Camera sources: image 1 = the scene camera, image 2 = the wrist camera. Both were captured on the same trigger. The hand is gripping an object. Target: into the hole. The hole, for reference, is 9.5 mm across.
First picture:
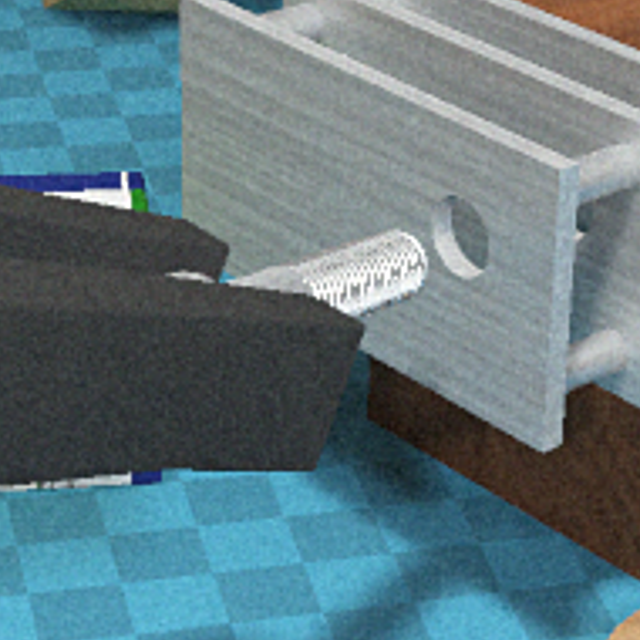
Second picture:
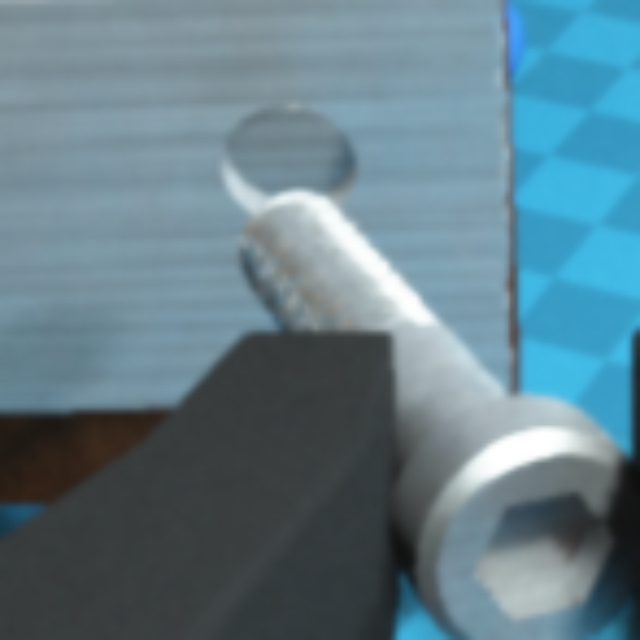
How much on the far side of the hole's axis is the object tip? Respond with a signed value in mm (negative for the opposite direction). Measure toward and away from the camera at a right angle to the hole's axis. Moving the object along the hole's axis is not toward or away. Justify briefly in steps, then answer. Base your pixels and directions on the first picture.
The first picture: tip at [397, 264], hole at [460, 236]
The second picture: tip at [295, 247], hole at [289, 166]
Let g be the gap along the axis, d the offset away from the first picture's camera, and s the offset downward in the first picture
s ≈ 0.7 mm
In the first picture it looks 7.5 mm out along the axis: 0.79 g + 0.62 d = 7.5
In the second picture it looks 1.1 mm across the axis (right is positive): -0.71 d + 0.71 s = 1.1
Solving: g = 10.2 mm, d = -0.8 mm
So: -0.8

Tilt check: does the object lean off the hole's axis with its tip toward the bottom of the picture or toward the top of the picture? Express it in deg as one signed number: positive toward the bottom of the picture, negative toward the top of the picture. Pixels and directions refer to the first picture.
0

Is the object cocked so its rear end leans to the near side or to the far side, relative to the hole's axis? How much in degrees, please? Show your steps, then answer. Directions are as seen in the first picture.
If it were straight, the object would be seen about 53° from end-on
It's seen about 30° from end-on
Its rear end leans 53 - 30 = 23° to the near side, so its tip points to the far side
So: 23 degrees to the near side
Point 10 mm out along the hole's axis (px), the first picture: [392, 260]
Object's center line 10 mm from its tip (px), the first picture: [352, 280]
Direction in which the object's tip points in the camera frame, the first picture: [0.44, -0.16, 0.88]
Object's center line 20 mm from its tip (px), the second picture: [381, 354]
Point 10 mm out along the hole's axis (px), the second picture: [278, 244]
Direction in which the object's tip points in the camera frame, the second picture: [-0.33, -0.41, 0.85]
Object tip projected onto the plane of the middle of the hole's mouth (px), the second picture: [305, 166]
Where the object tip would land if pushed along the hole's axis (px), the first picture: [467, 240]

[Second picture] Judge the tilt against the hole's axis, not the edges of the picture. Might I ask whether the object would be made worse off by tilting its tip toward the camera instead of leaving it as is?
No

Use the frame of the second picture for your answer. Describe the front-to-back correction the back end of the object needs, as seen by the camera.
Leaning away from the camera

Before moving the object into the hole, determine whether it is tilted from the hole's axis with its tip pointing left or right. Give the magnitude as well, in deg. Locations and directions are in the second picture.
17 degrees left

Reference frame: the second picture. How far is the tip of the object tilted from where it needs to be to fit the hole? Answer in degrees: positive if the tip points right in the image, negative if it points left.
-17°
